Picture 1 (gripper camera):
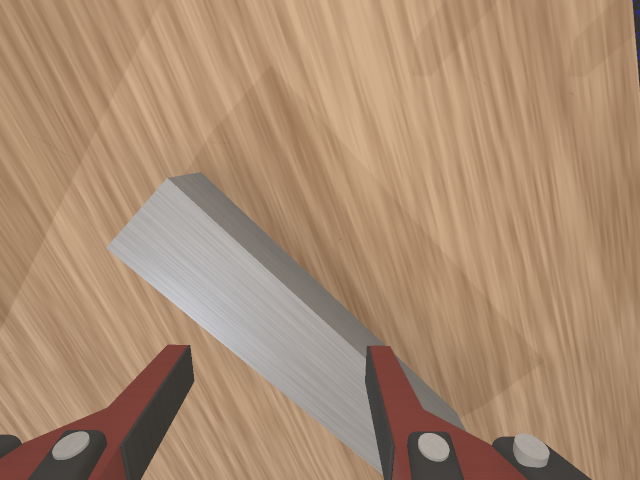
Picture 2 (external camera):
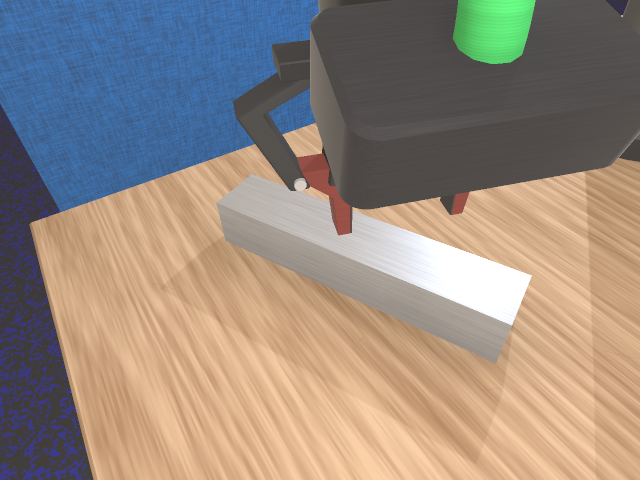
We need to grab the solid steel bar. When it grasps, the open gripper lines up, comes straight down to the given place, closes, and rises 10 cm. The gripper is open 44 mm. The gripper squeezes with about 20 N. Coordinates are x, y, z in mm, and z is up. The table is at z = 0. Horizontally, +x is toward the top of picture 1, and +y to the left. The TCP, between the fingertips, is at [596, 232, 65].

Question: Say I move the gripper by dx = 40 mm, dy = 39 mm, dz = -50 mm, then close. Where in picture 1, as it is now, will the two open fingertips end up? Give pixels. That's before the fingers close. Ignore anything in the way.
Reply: [128, 185] and [246, 186]

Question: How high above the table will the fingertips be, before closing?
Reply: 15 mm

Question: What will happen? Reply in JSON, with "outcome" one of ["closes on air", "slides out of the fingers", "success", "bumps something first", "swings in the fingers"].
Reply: {"outcome": "slides out of the fingers"}
